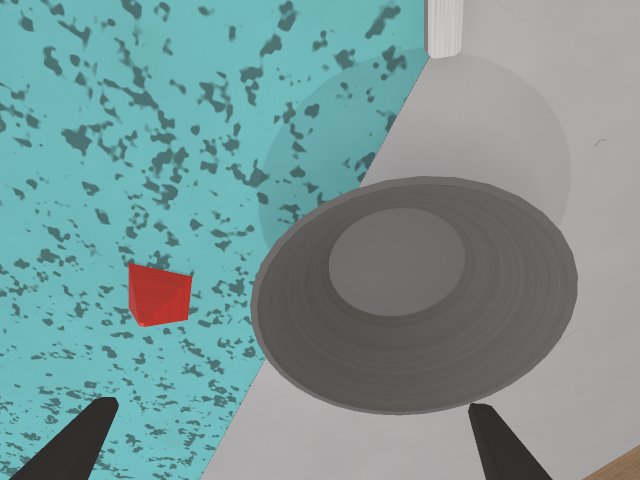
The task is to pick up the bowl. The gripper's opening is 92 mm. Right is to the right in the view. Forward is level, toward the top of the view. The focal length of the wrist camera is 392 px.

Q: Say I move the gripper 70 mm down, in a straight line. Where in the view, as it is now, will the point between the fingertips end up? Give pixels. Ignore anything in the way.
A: (305, 251)

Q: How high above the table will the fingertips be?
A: 63 mm

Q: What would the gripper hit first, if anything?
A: Nothing

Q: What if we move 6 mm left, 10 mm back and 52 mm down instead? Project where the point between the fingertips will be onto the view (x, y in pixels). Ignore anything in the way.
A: (287, 298)

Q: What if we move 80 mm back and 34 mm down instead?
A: (305, 443)
